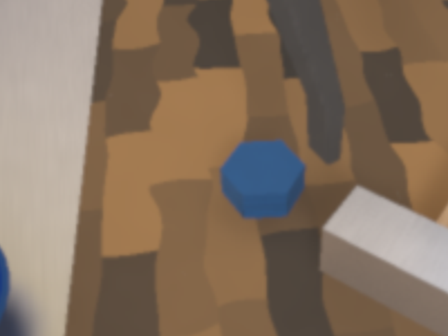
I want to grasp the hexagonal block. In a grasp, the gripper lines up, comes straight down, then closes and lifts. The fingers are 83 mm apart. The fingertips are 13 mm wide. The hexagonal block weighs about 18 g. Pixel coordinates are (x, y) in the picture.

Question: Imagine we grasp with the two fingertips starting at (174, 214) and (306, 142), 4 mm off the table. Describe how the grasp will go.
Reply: It's held firmly, and lifts cleanly.
